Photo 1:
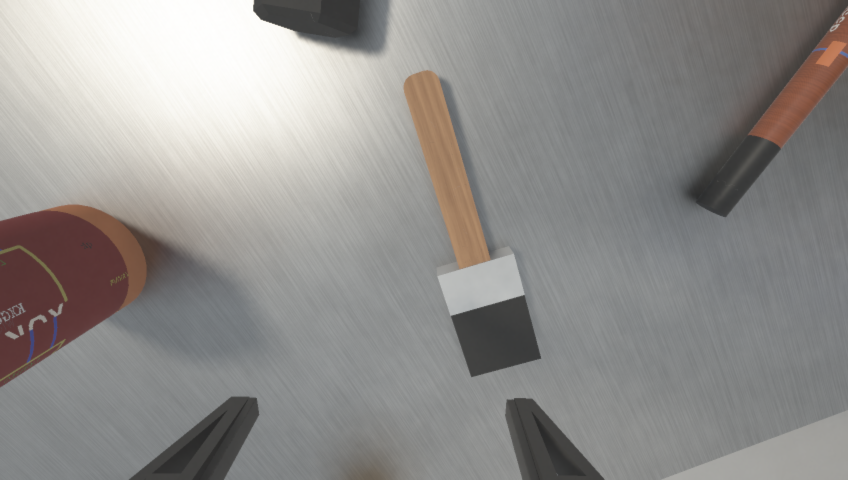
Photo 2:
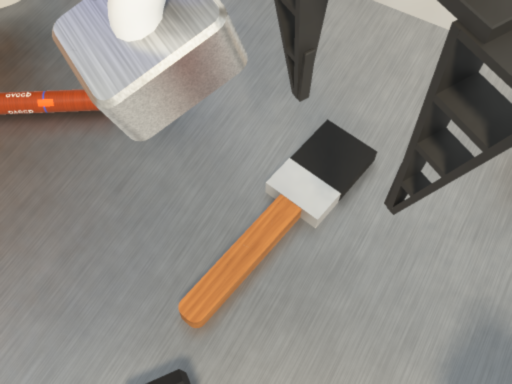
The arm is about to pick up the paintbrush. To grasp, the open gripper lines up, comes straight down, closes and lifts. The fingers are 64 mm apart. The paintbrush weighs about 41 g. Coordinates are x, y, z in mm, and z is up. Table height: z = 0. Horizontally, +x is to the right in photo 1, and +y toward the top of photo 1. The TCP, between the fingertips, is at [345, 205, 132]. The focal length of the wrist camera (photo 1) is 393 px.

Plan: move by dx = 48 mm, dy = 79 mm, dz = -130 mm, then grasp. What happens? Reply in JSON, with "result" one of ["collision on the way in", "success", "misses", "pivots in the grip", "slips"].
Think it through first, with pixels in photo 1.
Open fingertips: [434, 100] and [558, 101]
Their height above the table: 2 mm
Way in: a finger hits the paintbrush at [431, 94].
Answer: {"result": "collision on the way in"}

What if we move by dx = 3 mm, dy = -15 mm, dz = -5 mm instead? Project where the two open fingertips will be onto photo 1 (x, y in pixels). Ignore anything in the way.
[283, 436] and [508, 438]
